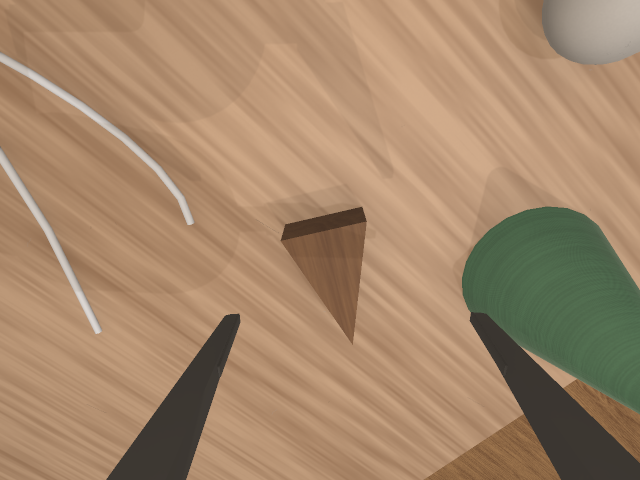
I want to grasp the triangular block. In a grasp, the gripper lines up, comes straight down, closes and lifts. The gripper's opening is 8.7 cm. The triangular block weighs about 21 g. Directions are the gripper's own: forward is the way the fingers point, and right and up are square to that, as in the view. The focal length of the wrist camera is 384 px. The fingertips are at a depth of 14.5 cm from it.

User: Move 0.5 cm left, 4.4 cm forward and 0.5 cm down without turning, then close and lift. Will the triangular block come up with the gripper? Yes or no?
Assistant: No

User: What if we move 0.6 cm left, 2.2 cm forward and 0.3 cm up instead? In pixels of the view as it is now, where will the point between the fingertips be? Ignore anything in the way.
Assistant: (336, 281)

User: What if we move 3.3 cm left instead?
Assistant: (267, 317)

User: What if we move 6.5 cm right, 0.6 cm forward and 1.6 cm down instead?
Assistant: (514, 342)

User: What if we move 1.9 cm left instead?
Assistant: (304, 317)
